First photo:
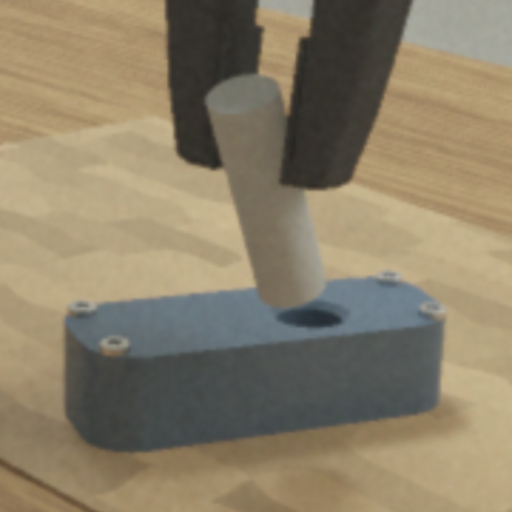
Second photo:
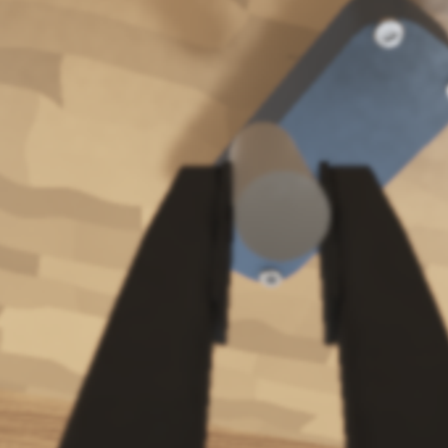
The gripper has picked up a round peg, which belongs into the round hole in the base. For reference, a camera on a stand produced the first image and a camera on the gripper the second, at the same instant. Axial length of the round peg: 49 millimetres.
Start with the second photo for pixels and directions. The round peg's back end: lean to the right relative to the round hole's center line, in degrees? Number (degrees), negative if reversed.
5

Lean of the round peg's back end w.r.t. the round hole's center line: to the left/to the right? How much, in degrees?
Right, 5°

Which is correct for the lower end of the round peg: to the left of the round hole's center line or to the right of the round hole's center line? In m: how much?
Left, 0.006 m

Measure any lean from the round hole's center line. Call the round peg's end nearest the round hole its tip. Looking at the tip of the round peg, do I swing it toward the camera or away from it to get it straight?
Toward

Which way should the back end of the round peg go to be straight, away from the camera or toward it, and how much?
Away from the camera, 20 degrees.

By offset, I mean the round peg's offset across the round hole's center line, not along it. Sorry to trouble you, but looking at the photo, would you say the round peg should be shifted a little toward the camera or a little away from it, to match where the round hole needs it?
away
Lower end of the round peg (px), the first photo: (292, 286)
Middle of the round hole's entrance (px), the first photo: (309, 313)
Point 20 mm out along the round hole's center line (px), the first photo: (313, 231)
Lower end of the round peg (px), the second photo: (263, 154)
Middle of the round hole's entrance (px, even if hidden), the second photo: (288, 190)
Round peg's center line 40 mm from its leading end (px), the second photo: (277, 201)
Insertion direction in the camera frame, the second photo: [0.00, -0.54, 0.84]
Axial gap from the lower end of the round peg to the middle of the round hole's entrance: 0.014 m
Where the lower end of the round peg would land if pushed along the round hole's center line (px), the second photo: (263, 124)
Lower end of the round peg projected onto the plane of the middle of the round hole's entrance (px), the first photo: (289, 345)

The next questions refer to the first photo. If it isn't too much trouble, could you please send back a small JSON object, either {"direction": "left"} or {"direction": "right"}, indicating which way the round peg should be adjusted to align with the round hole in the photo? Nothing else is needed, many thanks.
{"direction": "right"}

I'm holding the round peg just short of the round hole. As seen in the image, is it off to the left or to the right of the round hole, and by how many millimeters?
To the left, 4 mm
